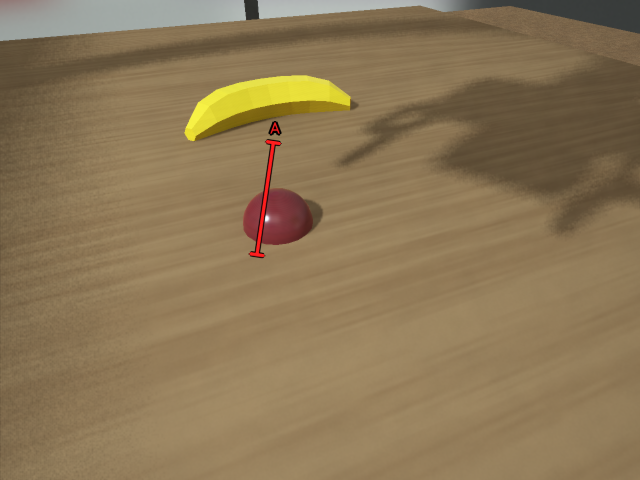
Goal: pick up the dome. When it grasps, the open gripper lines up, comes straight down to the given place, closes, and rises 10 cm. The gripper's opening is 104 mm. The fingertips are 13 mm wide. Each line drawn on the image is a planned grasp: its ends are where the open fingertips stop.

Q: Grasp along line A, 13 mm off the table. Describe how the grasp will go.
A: It slips out of the fingers as they lift.
